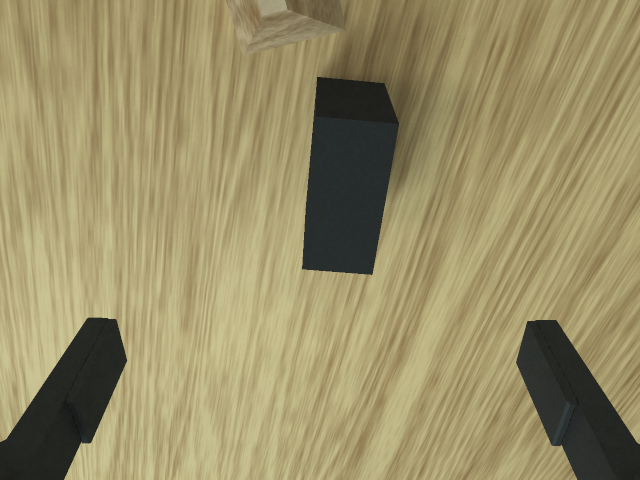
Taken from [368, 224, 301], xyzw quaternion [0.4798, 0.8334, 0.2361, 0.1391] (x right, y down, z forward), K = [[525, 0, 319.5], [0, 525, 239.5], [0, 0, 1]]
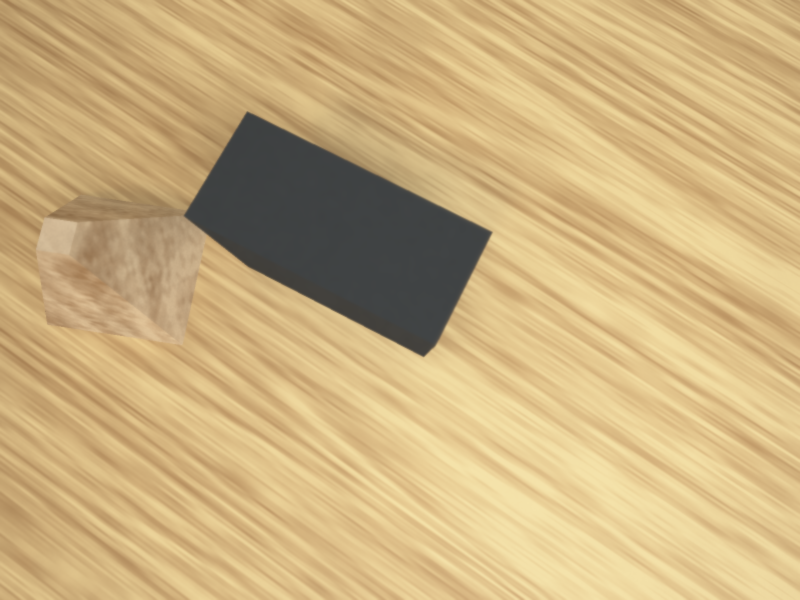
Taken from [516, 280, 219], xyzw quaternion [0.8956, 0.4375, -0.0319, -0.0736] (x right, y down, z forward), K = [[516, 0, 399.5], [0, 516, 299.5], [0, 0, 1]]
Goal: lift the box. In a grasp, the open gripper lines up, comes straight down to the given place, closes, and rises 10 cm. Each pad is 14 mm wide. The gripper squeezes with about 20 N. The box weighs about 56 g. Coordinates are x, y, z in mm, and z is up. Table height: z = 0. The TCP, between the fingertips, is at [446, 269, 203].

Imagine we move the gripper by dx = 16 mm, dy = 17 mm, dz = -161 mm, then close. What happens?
It's held firmly, and lifts cleanly.
